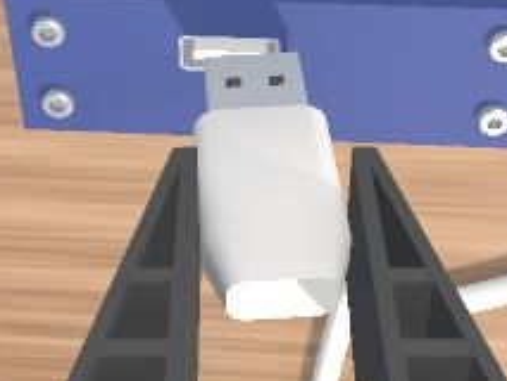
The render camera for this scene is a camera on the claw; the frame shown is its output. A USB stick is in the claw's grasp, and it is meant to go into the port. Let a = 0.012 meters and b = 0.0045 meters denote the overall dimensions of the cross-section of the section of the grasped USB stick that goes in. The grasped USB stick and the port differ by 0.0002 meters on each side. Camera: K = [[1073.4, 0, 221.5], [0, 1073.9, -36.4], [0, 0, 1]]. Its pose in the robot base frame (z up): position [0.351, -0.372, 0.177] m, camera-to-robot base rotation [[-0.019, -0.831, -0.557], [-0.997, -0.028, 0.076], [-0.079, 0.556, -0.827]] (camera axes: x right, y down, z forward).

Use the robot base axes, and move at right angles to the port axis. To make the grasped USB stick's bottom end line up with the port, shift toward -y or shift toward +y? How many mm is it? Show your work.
Move to the right ≈ -3.0 mm, along [-0.09, -1.00, 0.00]
Move away from the viewer ≈ 0.7 mm, along [-1.00, 0.09, 0.00]
y: -3.0 × -1.0 + 0.7 × 0.09 = 3.1 mm
Answer: +y, 3.1 mm

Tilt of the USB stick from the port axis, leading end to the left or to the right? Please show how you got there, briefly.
Leading end at [251, 66]
30 mm back along its center line: [275, 246]
If it were straight, that would be at [235, 247]
The difference has a component of 40.3 px to the right
At about 9.53 px/mm, that's 40.3 / 9.53 = 4.2 mm
Its rear end leans asin(4.2 / 30) = 8° that way, so its leading end points to the left
Answer: Left

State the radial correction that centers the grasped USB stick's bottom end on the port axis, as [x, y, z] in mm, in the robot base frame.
[-0.4, 3.0, 0.0]

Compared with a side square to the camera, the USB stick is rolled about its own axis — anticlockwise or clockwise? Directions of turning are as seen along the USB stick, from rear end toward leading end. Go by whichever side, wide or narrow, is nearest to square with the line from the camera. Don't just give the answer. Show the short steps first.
Across its leading end, its midline runs from [204, 68] to [297, 64]
Square to the camera, that would run from [204, 72] to [297, 60]
So it's rolled about 6° clockwise
Answer: Clockwise

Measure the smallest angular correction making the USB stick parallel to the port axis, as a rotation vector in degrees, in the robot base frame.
[-8, 0, 0]
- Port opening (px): [229, 54]
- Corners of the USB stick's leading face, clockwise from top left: [203, 55], [298, 50], [297, 77], [204, 82]
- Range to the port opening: 14.1 cm
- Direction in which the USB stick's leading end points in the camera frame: [-0.06, -0.55, 0.83]
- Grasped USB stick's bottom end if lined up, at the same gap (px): [227, 68]
